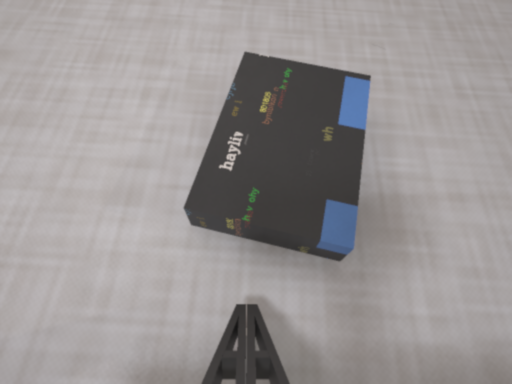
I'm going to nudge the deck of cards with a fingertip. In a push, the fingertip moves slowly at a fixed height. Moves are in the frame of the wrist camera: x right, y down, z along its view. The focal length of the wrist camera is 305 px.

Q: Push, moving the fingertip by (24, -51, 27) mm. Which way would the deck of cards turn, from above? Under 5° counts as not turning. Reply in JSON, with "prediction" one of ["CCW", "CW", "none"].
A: {"prediction": "CCW"}
